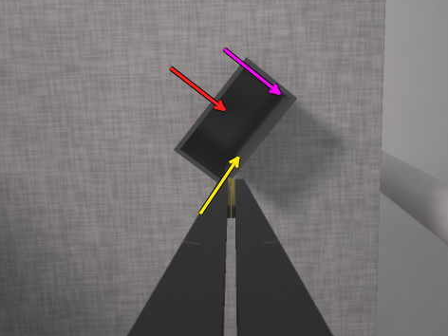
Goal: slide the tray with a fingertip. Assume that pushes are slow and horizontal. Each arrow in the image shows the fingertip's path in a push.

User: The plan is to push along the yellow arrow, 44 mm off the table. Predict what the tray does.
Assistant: It slides, and turns counterclockwise by about 15° (seen from above).
